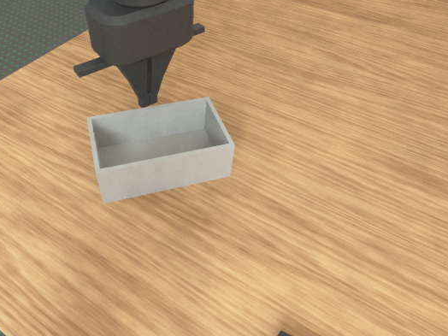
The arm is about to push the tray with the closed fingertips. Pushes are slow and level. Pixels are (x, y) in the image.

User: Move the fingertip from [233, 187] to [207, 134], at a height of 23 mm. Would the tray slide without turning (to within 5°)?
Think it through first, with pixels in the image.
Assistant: In the image, it goes mostly up.
The center of mass is at [159, 150].
The push's line passes right of the center of mass.
Pushing up, right of the center of mass, turns it counterclockwise.
Answer: No.
